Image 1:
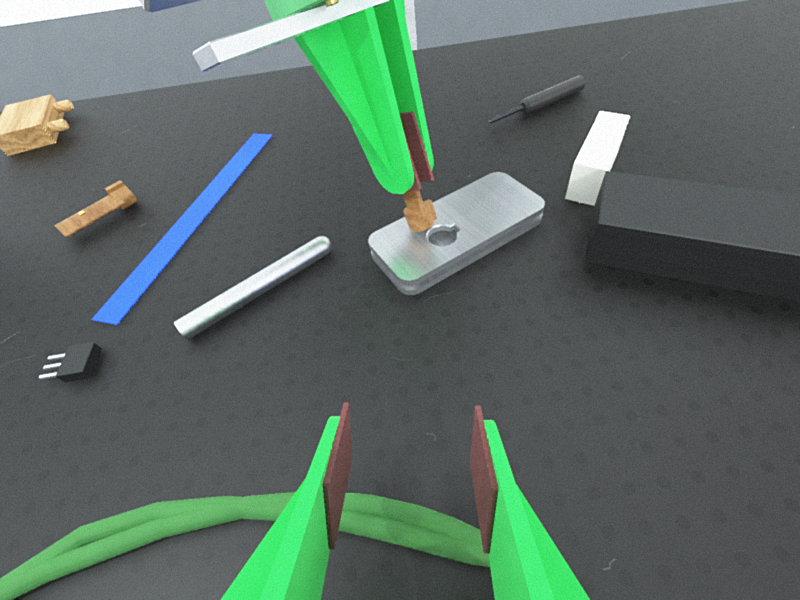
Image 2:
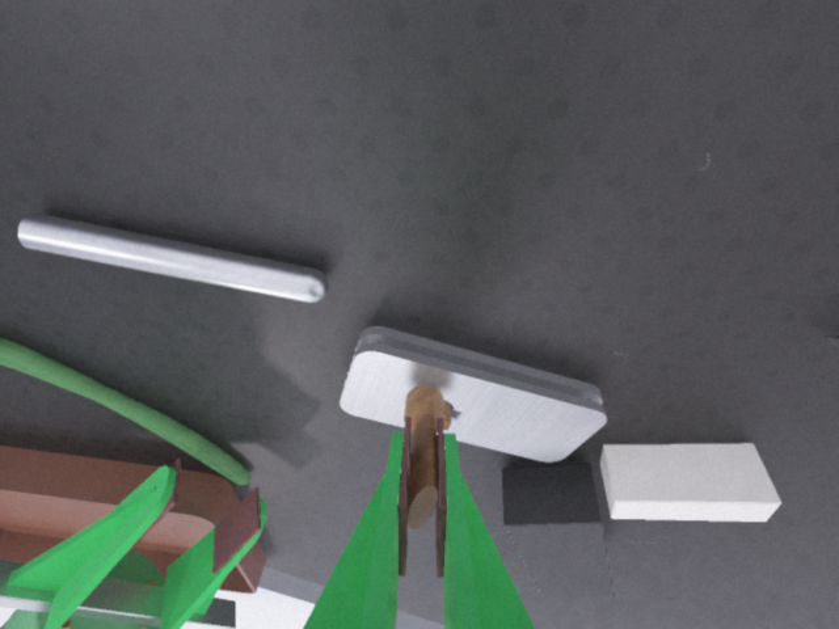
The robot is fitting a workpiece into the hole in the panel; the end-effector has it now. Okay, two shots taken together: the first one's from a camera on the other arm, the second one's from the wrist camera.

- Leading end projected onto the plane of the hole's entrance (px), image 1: (422, 230)
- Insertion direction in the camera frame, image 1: [0.09, 0.62, 0.78]
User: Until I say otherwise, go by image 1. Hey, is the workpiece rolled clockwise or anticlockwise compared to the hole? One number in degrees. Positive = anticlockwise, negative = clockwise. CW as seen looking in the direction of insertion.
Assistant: -0.2
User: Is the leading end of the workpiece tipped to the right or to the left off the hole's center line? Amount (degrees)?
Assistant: Right, 13.0°
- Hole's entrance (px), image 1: (442, 235)
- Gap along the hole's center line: 3 mm
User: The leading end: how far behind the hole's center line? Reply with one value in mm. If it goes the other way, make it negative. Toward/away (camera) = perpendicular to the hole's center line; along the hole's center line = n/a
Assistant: +5
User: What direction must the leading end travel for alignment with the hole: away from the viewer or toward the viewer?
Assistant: Toward
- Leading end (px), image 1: (421, 225)
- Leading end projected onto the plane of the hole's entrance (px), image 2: (425, 392)
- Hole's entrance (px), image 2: (433, 410)
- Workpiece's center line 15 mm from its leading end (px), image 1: (413, 199)
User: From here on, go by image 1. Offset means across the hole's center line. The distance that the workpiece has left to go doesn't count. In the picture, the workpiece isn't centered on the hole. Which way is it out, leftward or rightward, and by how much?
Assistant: Leftward, 10 mm
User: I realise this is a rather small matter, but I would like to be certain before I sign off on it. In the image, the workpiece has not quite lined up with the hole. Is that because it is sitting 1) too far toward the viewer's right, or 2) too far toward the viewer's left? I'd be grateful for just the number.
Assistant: 2
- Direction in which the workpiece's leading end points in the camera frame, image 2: [0.02, -0.40, 0.92]
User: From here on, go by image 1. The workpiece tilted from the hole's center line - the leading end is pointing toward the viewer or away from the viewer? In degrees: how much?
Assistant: Toward, 16.5°
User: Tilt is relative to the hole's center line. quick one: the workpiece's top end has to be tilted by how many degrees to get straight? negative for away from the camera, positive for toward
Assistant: +16.5°
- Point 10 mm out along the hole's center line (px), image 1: (441, 220)
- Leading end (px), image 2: (424, 400)
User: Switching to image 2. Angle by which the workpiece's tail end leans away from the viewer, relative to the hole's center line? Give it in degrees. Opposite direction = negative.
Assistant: -20.7
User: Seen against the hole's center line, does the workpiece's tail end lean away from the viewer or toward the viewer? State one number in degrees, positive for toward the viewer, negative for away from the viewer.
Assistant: +20.7
